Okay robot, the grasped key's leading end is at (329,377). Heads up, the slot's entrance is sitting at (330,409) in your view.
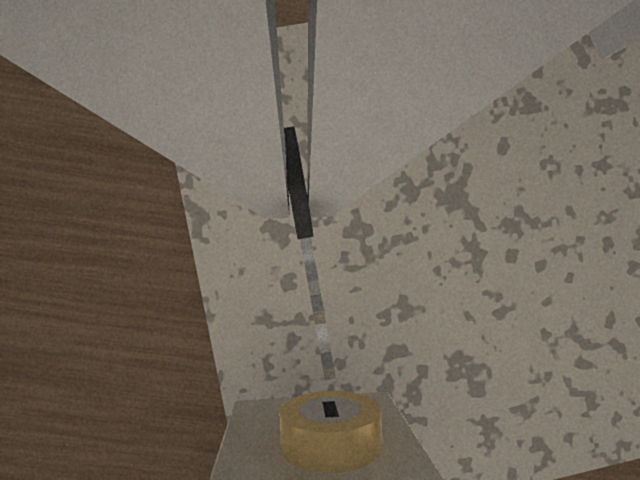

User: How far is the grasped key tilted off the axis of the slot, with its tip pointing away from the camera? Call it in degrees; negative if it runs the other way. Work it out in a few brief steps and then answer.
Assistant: If it were straight, the grasped key would be seen about 72° from end-on
It's seen about 71° from end-on
Its back end leans 72 - 71 = 1° nearer to the camera, so its tip points further from the camera
Final answer: 1
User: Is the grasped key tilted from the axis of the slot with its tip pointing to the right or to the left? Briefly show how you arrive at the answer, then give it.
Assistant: Tip at (329,377)
50 mm back along its center line: (291,159)
If it were straight, that would be at (322,156)
The difference has a component of 31.0 px to the left
At about 4.43 px/mm, that's 31.0 / 4.43 = 7.0 mm
Its back end leans asin(7.0 / 50) = 8° that way, so its tip points to the right
Final answer: Right
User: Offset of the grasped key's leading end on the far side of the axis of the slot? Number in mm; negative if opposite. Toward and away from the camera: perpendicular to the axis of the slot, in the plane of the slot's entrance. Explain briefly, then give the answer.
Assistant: Tip at (329,377), slot at (330,409)
Gap along the axis ≈ 8.5 mm
Pushed straight in, it lands at (331,415)
Its miss has a component of 6.0 px nearer to the camera
Scale that way ≈ 1.78 px/mm
Offset = 6.0 / 1.78 = 3.4 mm
Final answer: -3.4
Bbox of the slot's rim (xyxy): [322, 401, 339, 417]
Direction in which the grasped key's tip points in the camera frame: [0.17, 0.98, 0.02]
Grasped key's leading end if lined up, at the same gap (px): (329,372)
